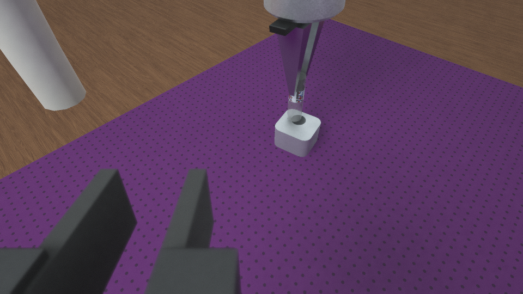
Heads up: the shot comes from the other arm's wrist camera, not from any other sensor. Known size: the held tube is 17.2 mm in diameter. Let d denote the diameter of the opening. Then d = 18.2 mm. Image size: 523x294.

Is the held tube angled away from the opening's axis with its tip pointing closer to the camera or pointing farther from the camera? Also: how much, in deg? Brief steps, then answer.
If it were straight, the held tube would be seen about 48° from end-on
It's seen about 49° from end-on
Its rear end leans 49 - 48 = 1° farther from the camera, so its tip points closer to the camera
Final answer: 1° closer
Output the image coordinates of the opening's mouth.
(298, 119)
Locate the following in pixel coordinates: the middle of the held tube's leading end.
(294, 117)
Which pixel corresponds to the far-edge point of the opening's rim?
(299, 114)
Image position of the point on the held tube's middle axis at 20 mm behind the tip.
(295, 104)
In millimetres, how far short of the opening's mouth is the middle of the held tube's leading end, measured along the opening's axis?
2.4 mm
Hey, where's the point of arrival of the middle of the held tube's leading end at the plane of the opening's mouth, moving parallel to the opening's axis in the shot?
(293, 119)
